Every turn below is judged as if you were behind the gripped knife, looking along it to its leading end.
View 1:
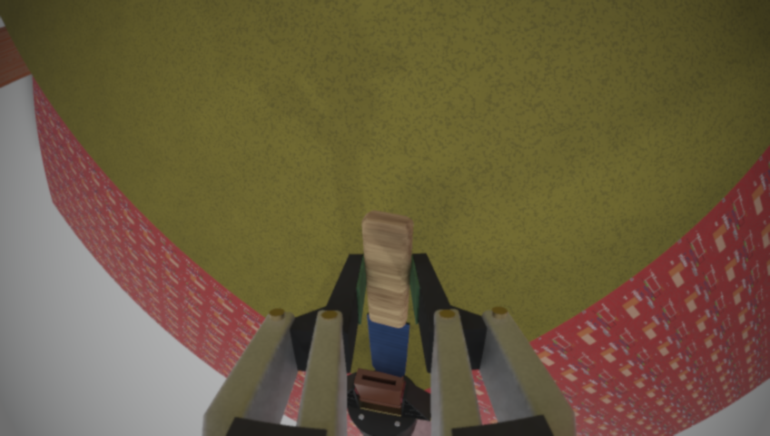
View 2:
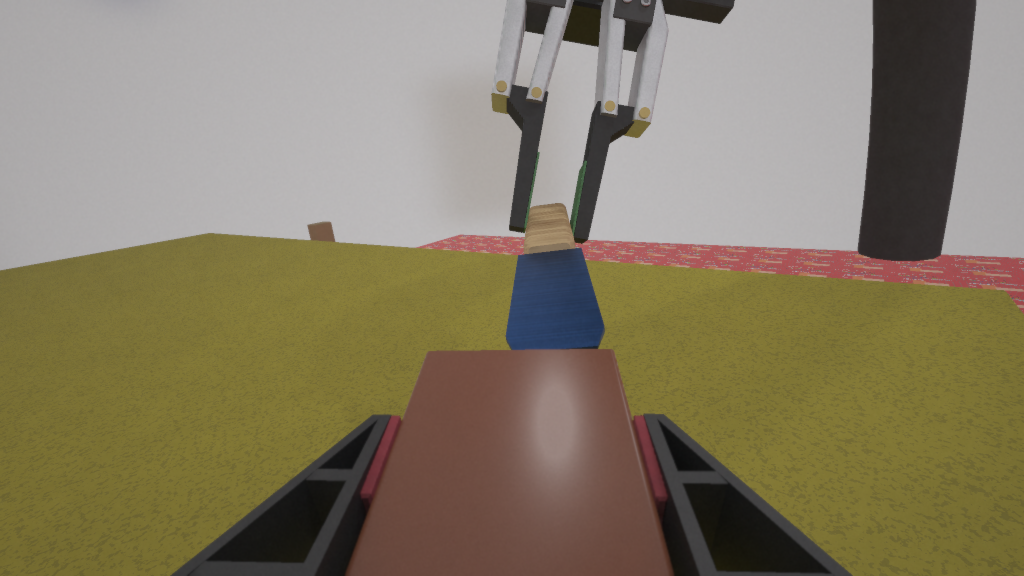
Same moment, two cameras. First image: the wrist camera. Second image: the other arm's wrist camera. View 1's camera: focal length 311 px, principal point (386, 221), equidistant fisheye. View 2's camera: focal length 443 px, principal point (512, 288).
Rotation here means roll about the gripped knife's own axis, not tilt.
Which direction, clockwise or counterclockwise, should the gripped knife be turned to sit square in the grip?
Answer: Counterclockwise
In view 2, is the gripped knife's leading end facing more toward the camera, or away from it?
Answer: Toward
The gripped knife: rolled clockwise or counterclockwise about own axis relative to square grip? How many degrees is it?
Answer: Clockwise, 18°
